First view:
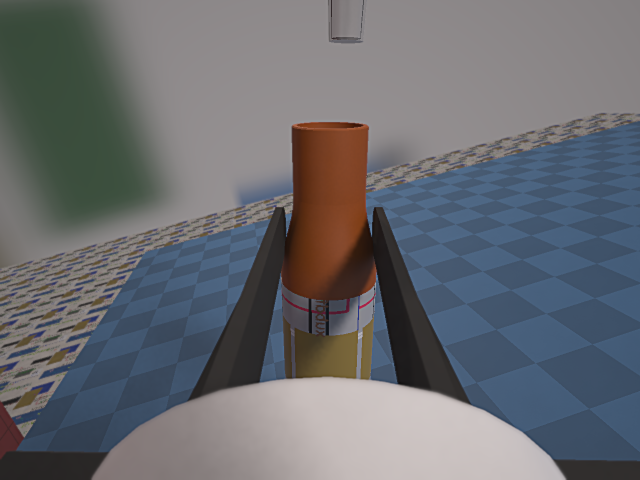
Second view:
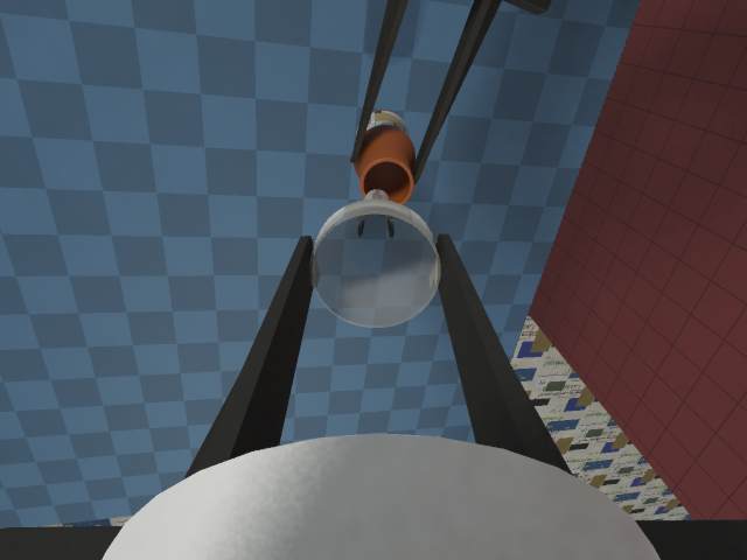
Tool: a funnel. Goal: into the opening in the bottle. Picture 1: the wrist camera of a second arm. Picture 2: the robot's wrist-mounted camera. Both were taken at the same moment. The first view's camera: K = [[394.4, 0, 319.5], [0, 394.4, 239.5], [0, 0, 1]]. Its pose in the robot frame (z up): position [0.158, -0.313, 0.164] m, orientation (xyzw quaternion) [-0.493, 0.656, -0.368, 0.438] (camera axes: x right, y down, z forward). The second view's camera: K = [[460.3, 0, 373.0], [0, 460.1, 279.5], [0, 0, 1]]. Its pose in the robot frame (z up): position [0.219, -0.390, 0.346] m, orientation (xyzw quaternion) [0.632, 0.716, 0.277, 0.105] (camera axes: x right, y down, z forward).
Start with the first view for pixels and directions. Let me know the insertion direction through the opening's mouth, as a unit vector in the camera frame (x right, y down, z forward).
[0.00, 0.93, 0.37]

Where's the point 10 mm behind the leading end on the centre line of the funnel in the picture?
(347, 2)

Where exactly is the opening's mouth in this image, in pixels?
(330, 125)

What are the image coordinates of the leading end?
(345, 41)

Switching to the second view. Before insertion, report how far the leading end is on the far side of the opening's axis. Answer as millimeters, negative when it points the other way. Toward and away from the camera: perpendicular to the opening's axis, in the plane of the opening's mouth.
-0.5

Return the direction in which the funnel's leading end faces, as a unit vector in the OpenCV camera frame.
[0.02, -0.47, 0.88]

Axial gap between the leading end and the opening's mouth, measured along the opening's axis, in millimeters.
23.7 mm

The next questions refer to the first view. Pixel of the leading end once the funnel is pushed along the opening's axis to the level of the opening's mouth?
(344, 124)

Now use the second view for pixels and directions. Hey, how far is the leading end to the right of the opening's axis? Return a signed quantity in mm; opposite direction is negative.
-4.7

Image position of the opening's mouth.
(386, 185)

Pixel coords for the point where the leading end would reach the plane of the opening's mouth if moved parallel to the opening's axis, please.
(376, 184)

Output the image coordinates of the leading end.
(376, 201)

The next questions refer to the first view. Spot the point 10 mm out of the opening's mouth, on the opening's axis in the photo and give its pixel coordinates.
(330, 91)

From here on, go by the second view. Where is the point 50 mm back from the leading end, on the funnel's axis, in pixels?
(375, 253)

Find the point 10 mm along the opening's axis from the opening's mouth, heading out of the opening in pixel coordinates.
(387, 191)

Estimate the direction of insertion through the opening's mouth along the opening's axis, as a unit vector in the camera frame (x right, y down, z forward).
[0.00, -0.47, 0.88]

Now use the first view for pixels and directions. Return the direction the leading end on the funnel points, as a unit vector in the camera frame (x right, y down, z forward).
[-0.02, 0.93, 0.36]
